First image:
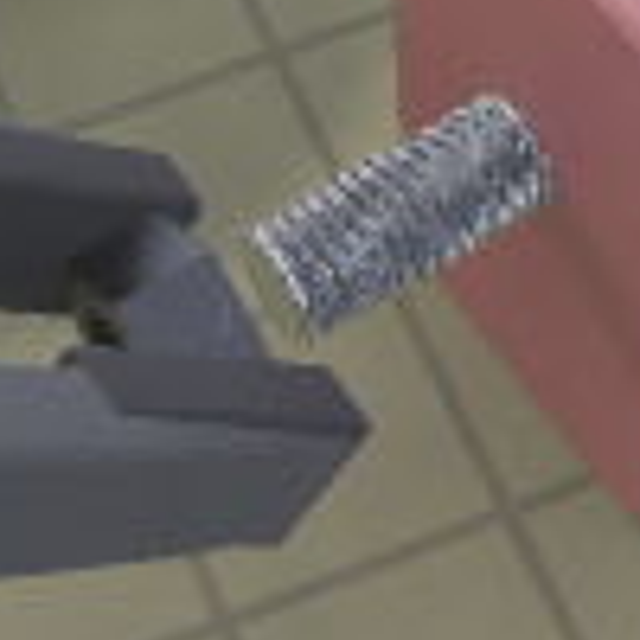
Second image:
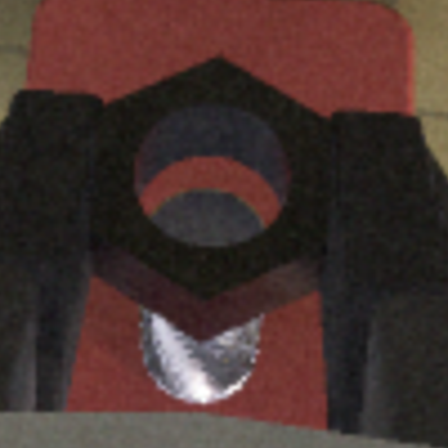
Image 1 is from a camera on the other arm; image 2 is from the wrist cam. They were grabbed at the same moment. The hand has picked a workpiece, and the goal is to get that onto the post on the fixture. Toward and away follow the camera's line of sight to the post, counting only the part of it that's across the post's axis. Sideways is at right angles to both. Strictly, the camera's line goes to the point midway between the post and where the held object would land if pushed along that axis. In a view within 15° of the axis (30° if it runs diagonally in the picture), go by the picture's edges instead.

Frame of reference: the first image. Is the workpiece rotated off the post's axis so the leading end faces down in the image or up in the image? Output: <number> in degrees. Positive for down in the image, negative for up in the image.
-0.1
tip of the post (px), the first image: (272, 290)
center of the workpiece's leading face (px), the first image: (220, 317)
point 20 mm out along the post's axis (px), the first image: (82, 401)
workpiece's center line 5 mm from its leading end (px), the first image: (173, 345)
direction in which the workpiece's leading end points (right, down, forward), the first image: [0.85, -0.42, 0.32]
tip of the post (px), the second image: (205, 245)
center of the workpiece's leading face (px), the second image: (208, 223)
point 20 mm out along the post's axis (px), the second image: (211, 149)
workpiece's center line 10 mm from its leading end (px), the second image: (211, 175)
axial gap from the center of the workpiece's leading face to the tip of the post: 5 mm
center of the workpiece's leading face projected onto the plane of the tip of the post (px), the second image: (207, 247)
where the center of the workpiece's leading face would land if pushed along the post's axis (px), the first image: (271, 288)
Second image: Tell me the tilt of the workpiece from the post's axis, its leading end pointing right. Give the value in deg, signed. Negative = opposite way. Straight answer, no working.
0.1
